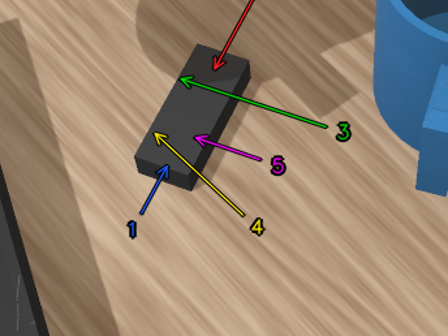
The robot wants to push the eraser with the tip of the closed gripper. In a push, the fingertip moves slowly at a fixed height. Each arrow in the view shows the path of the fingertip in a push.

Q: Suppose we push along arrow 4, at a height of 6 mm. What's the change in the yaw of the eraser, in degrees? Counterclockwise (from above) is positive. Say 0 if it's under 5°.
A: -44
